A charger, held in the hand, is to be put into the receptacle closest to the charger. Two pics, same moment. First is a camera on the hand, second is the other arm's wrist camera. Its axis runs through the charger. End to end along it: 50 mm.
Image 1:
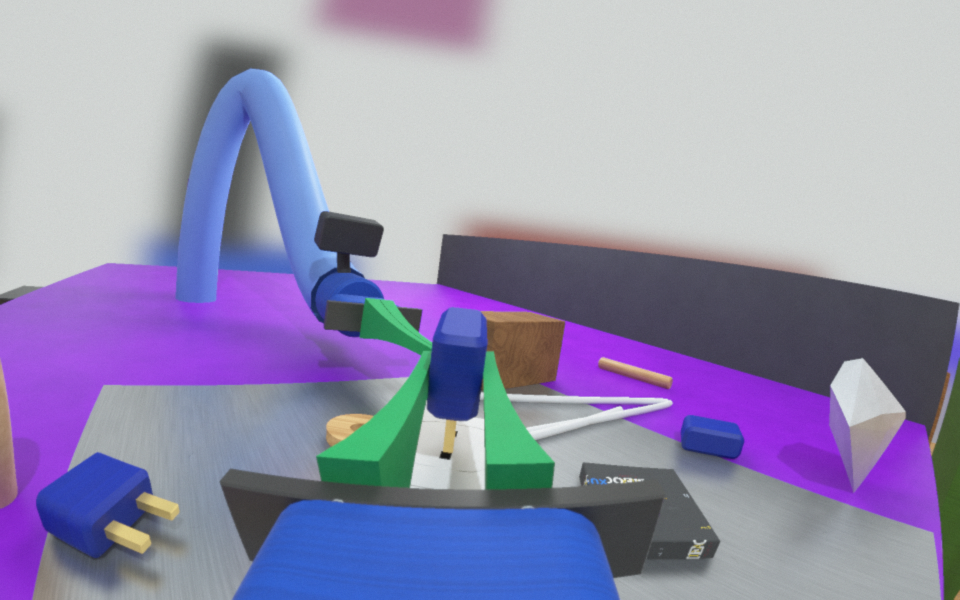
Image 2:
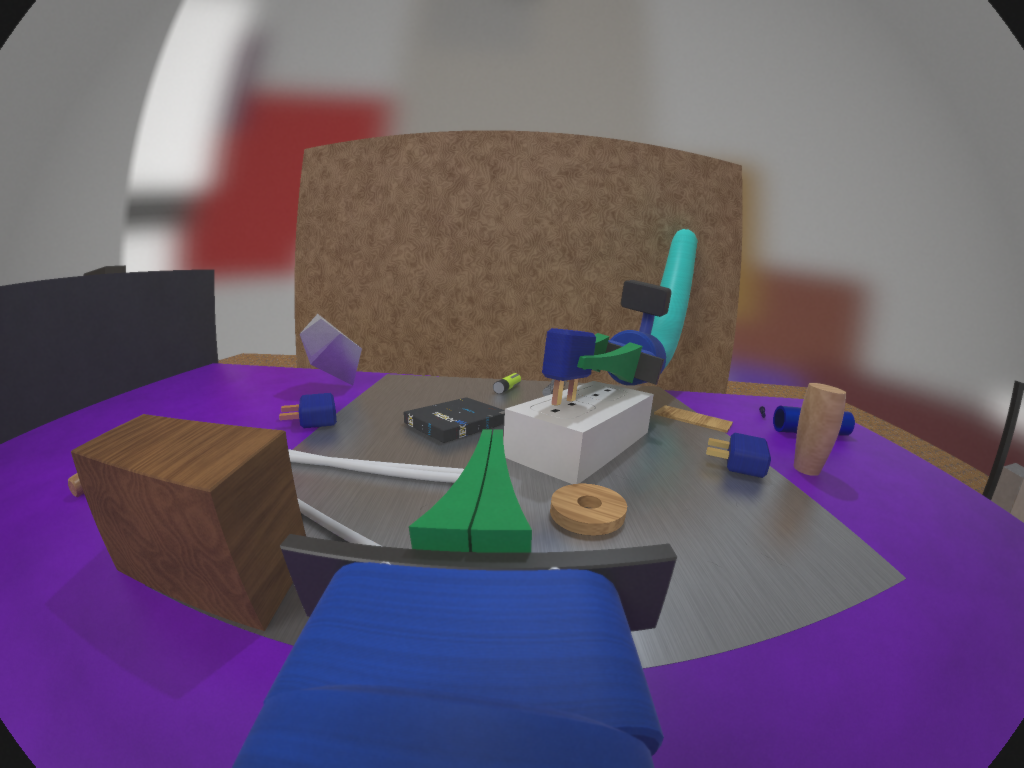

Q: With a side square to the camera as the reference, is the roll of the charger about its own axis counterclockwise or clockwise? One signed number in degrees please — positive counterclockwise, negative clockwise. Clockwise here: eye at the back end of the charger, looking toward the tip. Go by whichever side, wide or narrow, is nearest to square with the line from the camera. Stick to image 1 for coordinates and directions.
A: -1
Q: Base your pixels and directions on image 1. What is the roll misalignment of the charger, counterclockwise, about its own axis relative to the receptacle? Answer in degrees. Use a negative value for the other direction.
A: 4
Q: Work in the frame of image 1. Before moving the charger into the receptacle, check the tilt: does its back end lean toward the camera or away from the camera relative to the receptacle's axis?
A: toward
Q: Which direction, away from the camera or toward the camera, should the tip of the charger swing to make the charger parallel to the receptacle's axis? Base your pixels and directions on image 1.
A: toward
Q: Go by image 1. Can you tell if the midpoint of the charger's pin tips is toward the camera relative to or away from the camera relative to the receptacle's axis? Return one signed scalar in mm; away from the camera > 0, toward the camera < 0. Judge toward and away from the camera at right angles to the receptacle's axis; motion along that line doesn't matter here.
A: 0.9
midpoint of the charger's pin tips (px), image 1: [450, 435]
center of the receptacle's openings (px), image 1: [449, 443]
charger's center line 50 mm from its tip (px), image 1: [463, 320]
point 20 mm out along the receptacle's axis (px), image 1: [454, 400]
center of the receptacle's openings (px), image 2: [563, 407]
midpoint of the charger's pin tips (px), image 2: [563, 402]
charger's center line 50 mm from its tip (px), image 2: [573, 330]
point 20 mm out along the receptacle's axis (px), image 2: [566, 379]
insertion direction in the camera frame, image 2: [-0.05, 0.97, 0.24]
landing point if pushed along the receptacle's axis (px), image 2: [563, 407]
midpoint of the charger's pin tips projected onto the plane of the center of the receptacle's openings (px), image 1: [449, 442]
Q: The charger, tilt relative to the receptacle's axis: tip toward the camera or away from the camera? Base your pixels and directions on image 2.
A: toward
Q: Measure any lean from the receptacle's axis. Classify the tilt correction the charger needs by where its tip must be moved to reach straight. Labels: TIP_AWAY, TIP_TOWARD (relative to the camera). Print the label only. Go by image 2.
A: TIP_AWAY
